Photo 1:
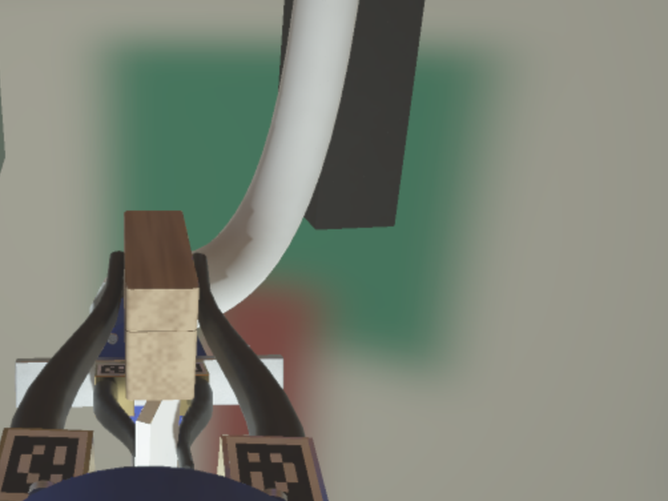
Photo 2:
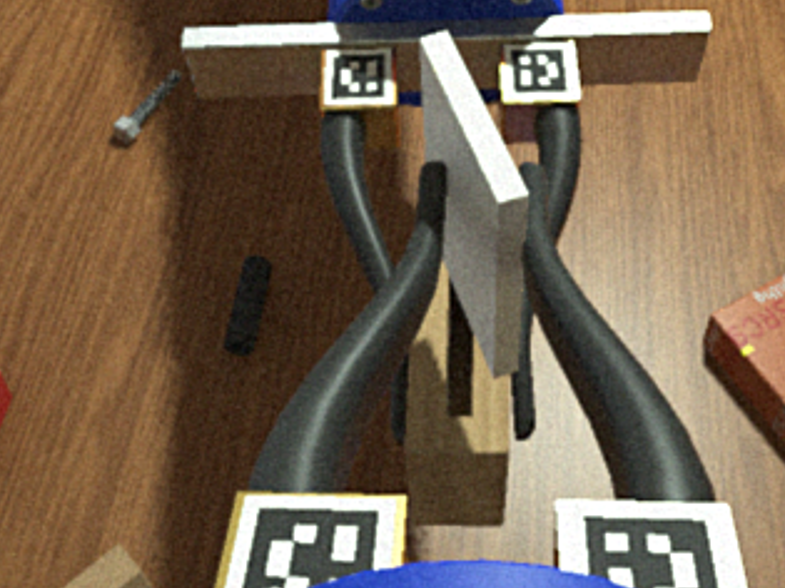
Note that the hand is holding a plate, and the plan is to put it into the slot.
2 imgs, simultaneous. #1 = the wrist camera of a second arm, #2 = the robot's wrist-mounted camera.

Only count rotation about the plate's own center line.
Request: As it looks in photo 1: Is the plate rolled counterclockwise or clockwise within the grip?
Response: Clockwise

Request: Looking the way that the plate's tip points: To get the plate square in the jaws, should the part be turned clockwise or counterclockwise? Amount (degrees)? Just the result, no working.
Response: 22° clockwise

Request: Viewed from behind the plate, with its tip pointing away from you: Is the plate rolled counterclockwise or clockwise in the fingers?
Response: Counterclockwise

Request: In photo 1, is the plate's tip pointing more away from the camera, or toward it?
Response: Toward
